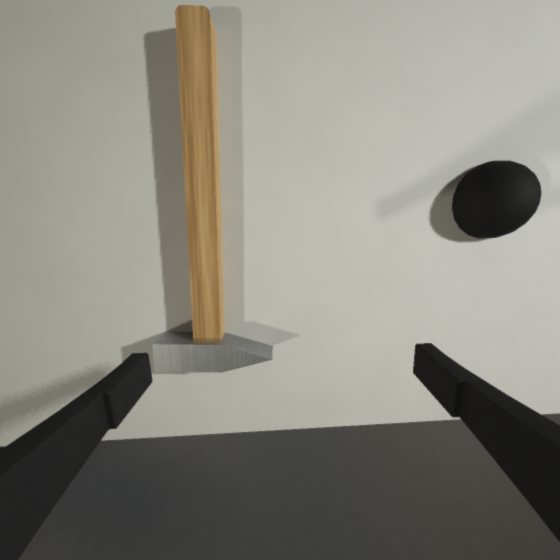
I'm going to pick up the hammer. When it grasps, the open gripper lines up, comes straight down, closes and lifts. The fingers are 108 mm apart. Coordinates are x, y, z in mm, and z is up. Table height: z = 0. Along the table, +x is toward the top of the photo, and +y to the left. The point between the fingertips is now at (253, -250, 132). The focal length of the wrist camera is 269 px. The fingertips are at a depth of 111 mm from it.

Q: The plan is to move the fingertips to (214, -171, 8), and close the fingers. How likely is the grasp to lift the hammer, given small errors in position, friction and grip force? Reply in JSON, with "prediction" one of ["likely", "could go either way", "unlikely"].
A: {"prediction": "likely"}

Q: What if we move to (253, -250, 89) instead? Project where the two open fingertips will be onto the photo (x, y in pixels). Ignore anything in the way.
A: (186, 326) and (375, 320)

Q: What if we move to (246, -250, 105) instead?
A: (176, 351) and (385, 344)

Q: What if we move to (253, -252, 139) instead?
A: (147, 377) and (428, 368)

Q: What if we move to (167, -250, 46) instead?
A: (212, 407) and (348, 403)

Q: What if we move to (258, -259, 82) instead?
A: (203, 313) and (386, 307)

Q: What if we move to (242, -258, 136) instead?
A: (168, 395) and (432, 386)
